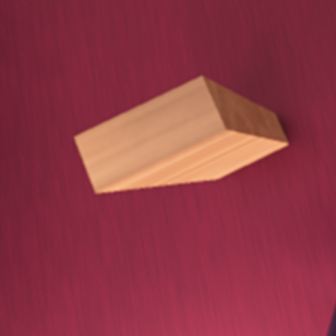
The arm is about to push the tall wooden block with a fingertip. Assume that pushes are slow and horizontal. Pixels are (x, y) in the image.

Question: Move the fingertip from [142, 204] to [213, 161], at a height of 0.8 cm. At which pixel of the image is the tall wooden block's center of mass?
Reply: [211, 141]

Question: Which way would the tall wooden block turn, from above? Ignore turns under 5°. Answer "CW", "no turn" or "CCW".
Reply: no turn
